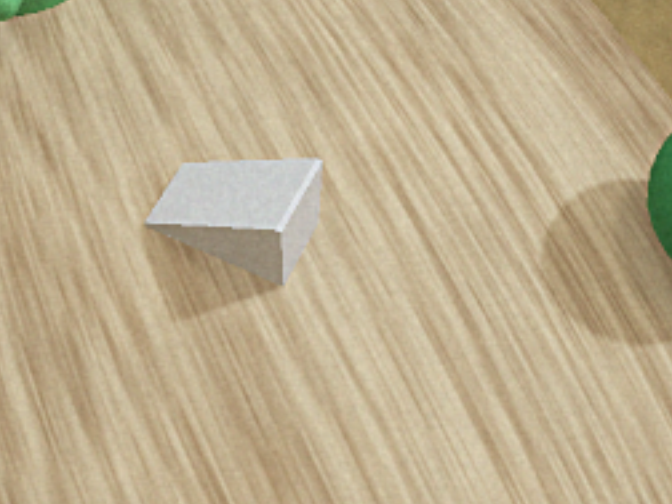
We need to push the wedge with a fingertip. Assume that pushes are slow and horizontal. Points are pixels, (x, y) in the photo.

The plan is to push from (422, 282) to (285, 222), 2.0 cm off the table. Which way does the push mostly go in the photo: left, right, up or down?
left

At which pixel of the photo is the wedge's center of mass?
(248, 213)

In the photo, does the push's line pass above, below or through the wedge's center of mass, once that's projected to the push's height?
Through it

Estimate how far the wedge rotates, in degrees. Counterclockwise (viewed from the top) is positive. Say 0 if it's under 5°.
0
